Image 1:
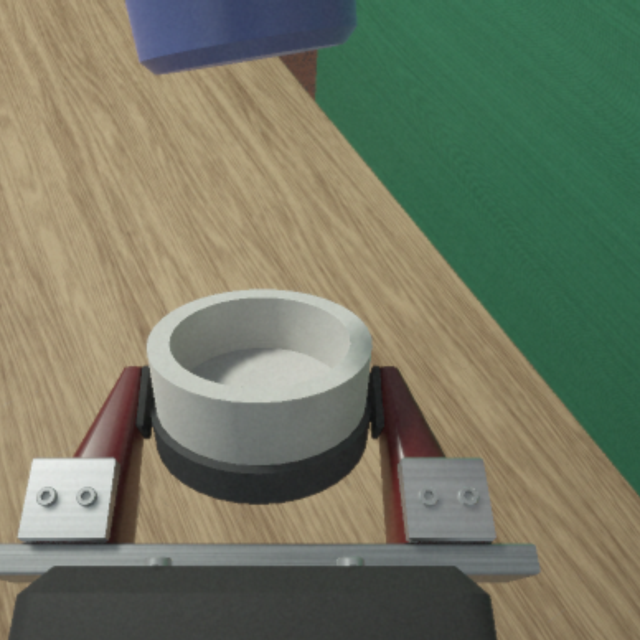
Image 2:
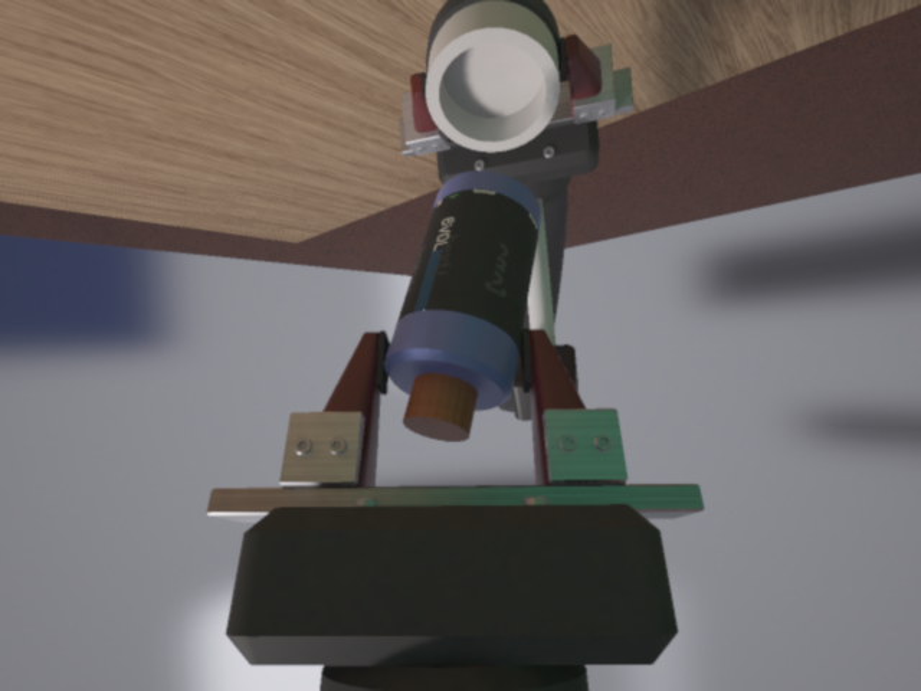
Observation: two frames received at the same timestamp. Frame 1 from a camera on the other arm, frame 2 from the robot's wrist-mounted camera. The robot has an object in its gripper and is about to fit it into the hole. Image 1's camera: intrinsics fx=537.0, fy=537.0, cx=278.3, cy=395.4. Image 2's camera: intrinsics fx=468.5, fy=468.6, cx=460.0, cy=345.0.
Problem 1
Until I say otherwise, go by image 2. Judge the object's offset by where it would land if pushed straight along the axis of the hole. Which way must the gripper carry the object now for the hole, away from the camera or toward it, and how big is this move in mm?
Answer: Toward the camera, 2.6 mm.
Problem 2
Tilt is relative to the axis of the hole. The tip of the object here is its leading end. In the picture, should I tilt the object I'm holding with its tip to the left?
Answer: Yes
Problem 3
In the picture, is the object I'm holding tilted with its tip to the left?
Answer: No
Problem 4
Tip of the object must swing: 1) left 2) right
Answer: 1
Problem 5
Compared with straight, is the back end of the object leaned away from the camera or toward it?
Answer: Toward the camera
